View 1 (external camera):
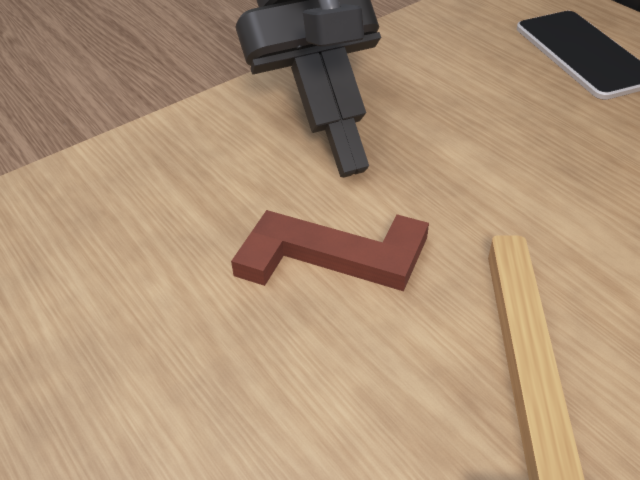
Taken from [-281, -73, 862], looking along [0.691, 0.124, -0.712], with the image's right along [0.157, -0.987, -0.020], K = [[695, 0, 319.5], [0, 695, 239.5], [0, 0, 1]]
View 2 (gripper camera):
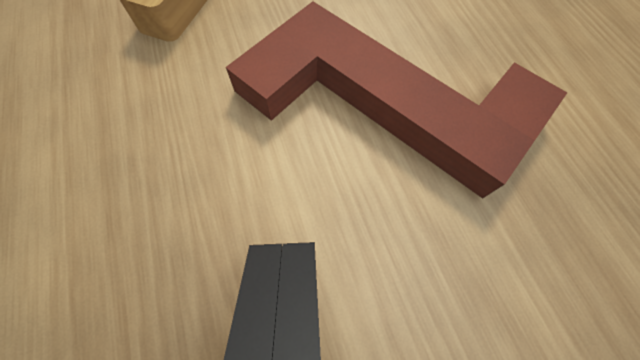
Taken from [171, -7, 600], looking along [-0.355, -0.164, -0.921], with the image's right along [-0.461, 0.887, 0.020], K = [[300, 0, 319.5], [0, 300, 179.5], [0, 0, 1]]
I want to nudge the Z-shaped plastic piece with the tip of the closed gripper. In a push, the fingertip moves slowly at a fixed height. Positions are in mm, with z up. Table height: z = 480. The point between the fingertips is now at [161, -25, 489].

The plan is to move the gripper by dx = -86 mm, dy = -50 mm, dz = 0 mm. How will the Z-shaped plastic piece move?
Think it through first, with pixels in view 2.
The push goes from [284, 255] to [284, 48].
In view 2, it goes mostly up.
The center of mass is at [391, 91].
The push's line passes left of the center of mass.
Pushing up, left of the center of mass, turns it clockwise.
Answer: It slides, and turns clockwise by about 25° (seen from above).
